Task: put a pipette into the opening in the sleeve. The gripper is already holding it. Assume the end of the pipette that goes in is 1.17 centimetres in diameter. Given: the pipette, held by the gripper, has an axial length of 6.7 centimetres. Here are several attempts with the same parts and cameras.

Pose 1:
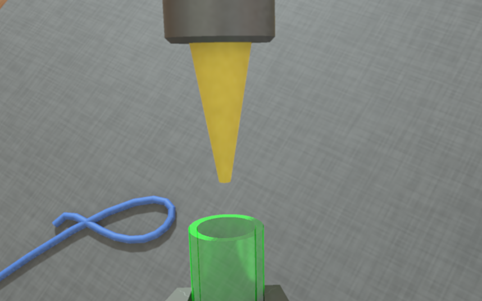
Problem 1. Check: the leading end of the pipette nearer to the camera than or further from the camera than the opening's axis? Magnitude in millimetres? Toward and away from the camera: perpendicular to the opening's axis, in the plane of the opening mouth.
0.0 mm
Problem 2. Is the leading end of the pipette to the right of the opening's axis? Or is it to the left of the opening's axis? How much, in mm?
0.0 mm
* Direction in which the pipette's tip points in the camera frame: [0.01, 0.97, 0.24]
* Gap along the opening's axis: 9.7 mm

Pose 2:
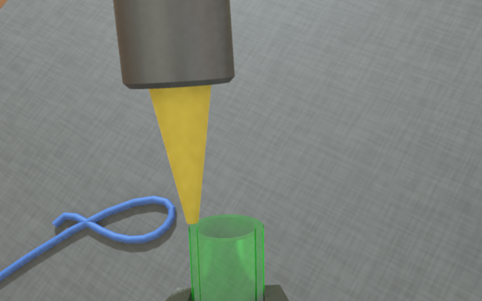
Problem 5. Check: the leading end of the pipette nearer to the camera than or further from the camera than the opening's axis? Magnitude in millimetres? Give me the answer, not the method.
Nearer, 2.3 mm
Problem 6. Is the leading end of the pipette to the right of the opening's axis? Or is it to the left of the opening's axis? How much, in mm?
Left, 6.7 mm
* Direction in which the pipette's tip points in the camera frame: [0.06, 0.97, 0.22]
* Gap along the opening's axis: 2.2 mm

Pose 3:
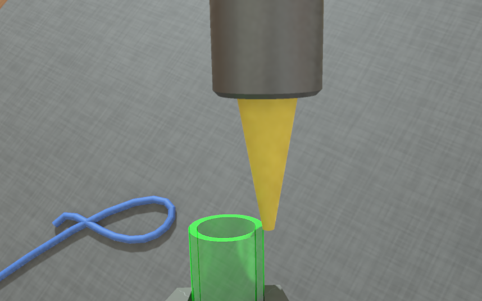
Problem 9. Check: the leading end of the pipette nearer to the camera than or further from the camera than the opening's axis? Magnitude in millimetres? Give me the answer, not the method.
Nearer, 1.9 mm
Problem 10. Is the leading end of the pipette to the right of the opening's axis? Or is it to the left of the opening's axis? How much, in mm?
Right, 8.6 mm
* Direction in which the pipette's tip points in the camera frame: [0.01, 0.97, 0.24]
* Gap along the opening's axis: 0.1 mm

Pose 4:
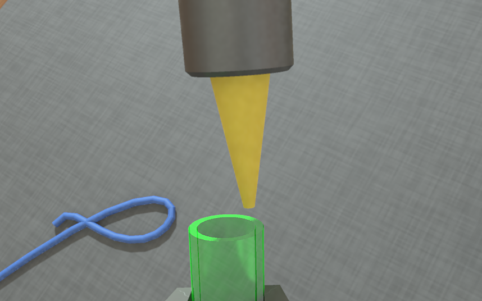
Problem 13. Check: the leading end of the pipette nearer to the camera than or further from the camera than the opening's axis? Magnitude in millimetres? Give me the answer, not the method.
Further, 0.1 mm
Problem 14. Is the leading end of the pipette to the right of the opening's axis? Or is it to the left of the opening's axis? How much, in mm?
Right, 4.8 mm
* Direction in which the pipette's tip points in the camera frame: [0.06, 0.96, 0.26]
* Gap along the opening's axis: 4.2 mm

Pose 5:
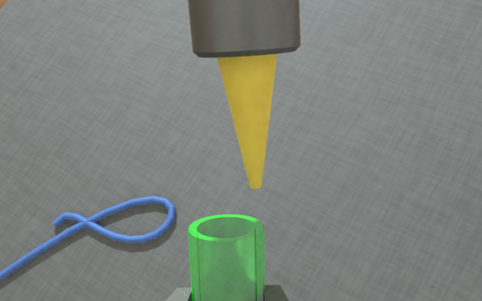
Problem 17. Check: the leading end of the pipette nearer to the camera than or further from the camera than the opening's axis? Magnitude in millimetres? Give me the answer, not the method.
Further, 2.3 mm
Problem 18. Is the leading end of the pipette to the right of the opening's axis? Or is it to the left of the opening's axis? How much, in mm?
Right, 6.2 mm
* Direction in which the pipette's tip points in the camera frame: [0.06, 0.96, 0.28]
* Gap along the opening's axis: 7.7 mm

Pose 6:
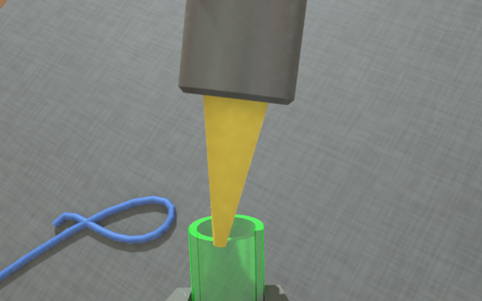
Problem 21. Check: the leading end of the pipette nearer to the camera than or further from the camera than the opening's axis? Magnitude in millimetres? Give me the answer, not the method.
Nearer, 10.2 mm
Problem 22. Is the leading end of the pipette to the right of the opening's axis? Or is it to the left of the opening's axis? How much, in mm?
Left, 1.4 mm
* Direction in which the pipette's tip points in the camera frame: [-0.12, 0.98, 0.14]
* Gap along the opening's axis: 0.3 mm
